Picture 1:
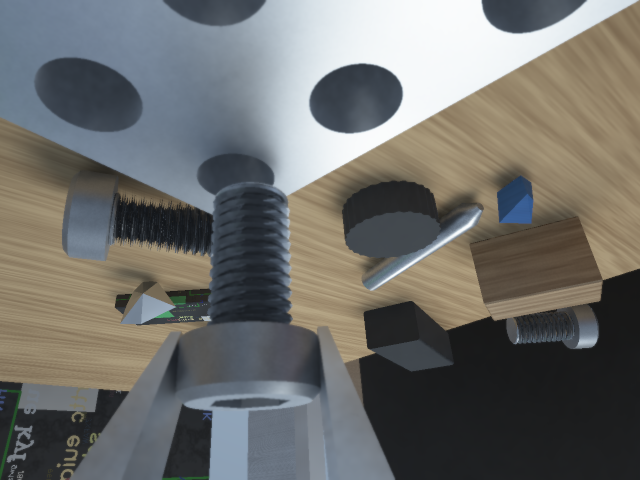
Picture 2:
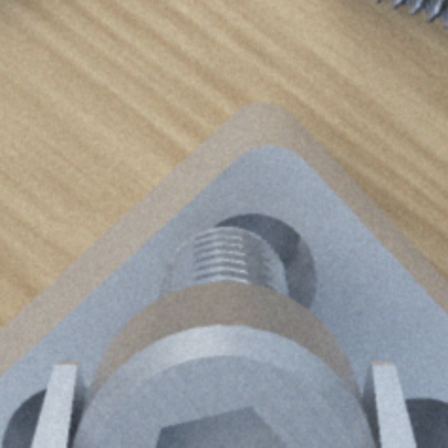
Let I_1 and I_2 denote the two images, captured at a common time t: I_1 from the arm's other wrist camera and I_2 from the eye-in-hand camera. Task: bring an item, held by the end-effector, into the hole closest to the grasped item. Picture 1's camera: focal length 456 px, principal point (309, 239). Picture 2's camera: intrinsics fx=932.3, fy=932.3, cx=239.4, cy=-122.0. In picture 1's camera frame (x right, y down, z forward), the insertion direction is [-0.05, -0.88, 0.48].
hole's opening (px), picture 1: (236, 178)
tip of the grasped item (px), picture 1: (251, 200)
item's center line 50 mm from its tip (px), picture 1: (249, 400)
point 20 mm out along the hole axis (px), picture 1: (233, 244)
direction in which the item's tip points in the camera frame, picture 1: [-0.05, -0.89, 0.45]
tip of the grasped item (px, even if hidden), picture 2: (225, 290)
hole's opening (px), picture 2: (251, 278)
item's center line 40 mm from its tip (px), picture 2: (224, 436)
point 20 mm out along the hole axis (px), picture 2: (255, 340)
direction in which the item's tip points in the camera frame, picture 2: [-0.01, 0.04, 1.00]
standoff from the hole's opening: 6.6 mm
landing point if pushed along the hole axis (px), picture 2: (225, 272)
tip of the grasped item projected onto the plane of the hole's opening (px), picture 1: (252, 180)
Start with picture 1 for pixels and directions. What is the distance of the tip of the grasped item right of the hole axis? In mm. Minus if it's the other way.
4.2
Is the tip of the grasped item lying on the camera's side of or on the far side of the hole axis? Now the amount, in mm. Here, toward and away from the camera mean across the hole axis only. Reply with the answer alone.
far side, 0.6 mm
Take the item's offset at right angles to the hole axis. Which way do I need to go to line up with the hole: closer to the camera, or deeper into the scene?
Closer to the camera.
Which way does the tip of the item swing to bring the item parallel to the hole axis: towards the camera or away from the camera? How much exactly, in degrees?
away, 2°
